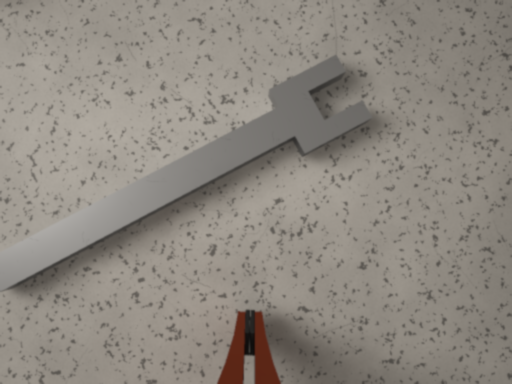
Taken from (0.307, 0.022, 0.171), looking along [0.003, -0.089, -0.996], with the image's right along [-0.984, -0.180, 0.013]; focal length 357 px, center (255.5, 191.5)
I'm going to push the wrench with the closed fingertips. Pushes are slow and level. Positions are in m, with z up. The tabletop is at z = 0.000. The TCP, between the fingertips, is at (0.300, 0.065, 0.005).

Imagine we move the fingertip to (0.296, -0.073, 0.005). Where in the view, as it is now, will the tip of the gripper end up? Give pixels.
(310, 36)

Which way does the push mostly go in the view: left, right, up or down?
up

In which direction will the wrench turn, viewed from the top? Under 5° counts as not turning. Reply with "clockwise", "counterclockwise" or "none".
counterclockwise
